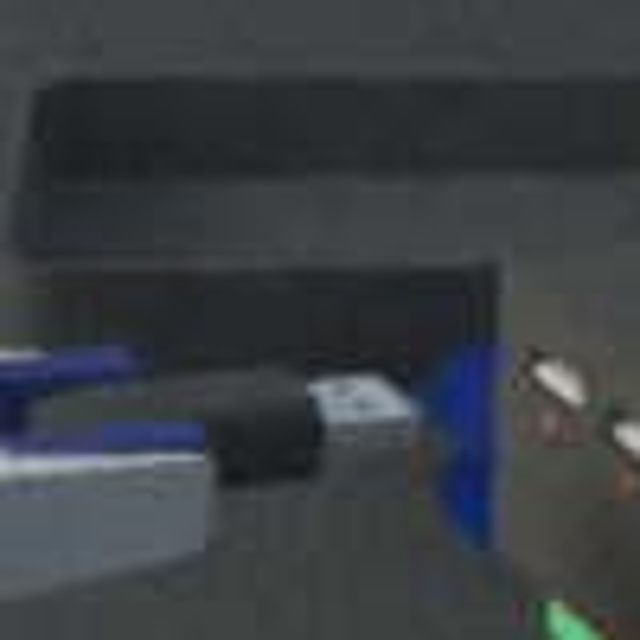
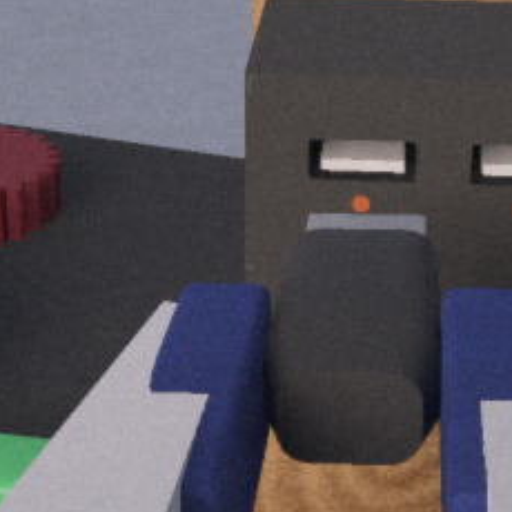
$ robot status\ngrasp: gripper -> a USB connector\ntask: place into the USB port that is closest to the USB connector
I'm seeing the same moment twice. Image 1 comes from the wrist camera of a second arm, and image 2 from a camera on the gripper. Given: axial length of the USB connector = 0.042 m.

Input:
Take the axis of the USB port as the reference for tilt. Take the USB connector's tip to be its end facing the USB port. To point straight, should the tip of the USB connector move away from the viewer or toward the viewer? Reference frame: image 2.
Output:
toward

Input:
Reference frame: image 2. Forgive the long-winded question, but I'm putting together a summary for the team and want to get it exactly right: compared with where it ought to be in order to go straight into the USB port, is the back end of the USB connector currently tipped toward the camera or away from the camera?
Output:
Toward

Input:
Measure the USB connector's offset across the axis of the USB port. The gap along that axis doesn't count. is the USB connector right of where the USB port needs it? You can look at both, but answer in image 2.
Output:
yes

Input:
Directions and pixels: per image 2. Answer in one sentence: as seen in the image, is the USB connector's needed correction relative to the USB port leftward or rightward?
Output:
Its needed correction is leftward.

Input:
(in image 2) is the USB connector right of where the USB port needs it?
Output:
yes
